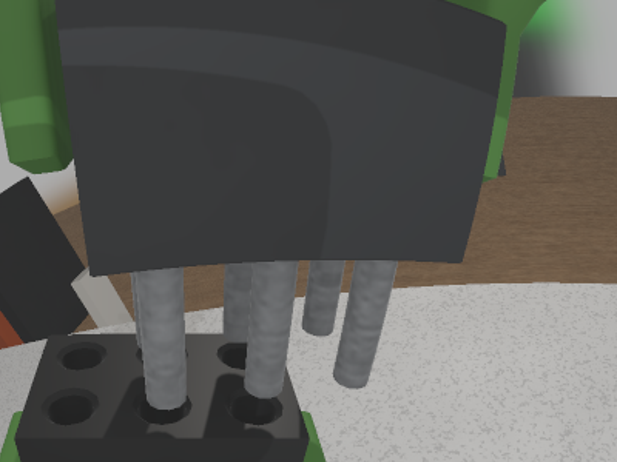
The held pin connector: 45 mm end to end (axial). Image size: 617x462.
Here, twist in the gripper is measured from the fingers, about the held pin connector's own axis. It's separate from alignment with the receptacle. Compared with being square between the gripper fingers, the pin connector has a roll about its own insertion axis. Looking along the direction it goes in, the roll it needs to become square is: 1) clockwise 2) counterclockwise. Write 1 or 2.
1
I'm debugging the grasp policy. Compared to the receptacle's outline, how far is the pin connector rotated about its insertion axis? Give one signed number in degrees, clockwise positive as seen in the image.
-7°
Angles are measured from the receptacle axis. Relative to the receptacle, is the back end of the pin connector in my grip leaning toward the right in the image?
No
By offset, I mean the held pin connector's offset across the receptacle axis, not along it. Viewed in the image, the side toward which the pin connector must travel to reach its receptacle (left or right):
Left
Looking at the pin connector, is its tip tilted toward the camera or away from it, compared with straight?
away
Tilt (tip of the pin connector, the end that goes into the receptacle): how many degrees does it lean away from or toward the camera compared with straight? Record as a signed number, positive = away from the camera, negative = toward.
2°
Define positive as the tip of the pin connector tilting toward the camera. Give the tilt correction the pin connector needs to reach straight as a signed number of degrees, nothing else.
2
